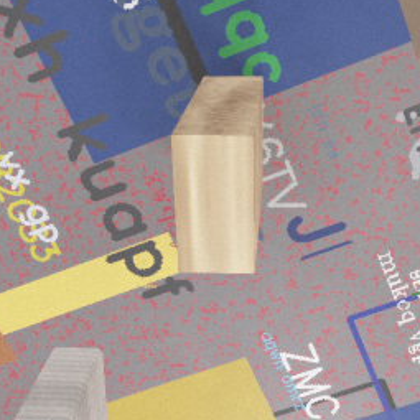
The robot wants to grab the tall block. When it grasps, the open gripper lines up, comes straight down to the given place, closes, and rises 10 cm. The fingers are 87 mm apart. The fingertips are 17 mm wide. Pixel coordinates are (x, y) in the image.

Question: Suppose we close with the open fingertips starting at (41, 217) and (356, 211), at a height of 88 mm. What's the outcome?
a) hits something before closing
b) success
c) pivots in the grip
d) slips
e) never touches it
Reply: e
